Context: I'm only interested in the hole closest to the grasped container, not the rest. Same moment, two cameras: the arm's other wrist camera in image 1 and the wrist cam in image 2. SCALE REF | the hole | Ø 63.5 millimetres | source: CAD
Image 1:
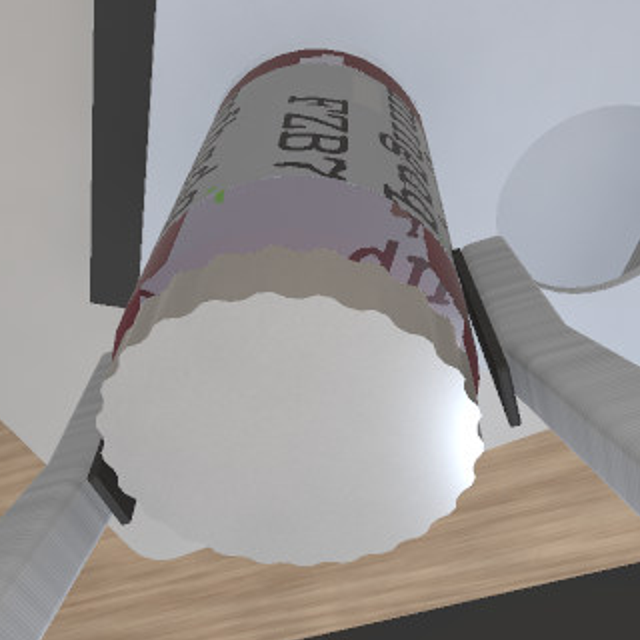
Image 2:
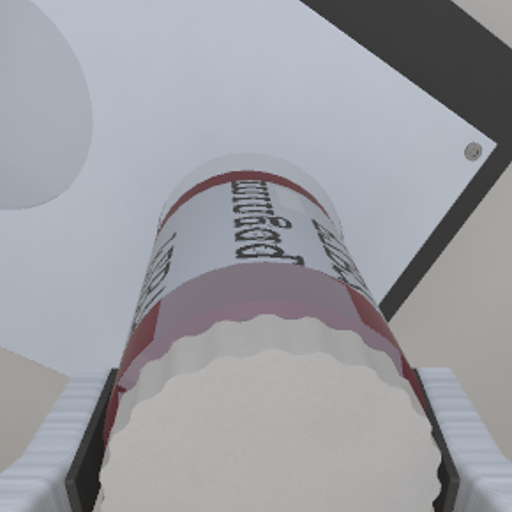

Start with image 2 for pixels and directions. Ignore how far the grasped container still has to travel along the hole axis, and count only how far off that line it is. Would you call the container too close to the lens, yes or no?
No

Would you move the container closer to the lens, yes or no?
Yes

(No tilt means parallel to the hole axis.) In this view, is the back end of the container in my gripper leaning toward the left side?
No

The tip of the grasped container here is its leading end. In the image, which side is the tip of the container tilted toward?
Left

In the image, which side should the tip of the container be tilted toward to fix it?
Right

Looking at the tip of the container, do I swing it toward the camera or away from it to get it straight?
Toward

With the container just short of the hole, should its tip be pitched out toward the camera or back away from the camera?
Out toward the camera

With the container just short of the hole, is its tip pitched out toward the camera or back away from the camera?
Back away from the camera
